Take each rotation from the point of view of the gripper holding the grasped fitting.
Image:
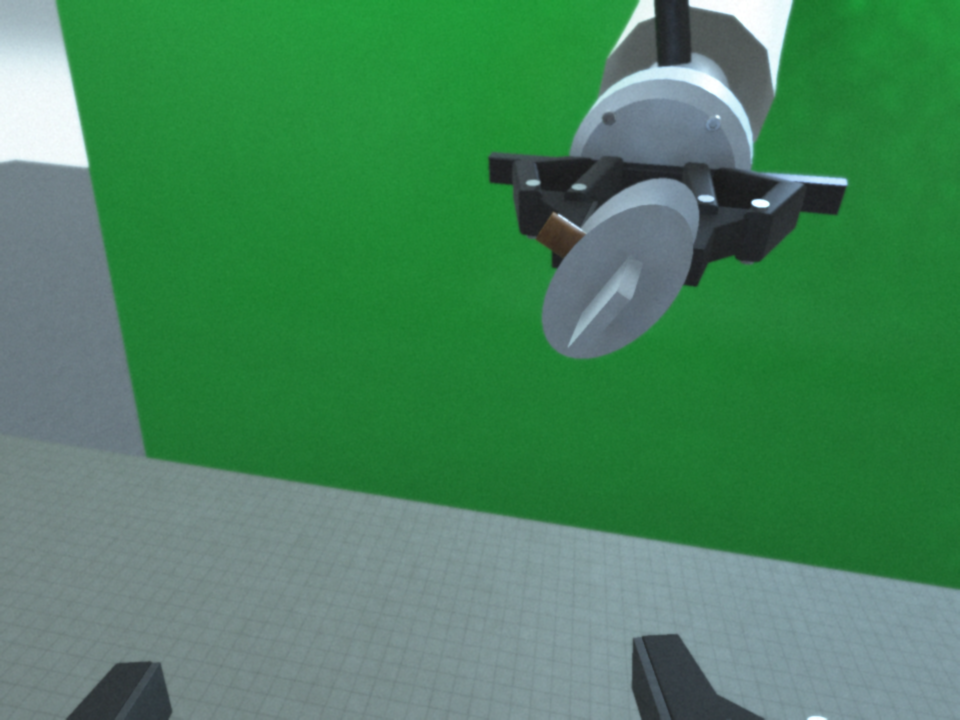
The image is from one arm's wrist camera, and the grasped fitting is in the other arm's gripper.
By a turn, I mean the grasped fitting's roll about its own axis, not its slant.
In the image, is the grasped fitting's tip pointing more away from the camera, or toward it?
Toward

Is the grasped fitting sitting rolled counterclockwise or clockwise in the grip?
Counterclockwise

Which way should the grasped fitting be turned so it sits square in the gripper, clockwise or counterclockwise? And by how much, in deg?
30 deg clockwise
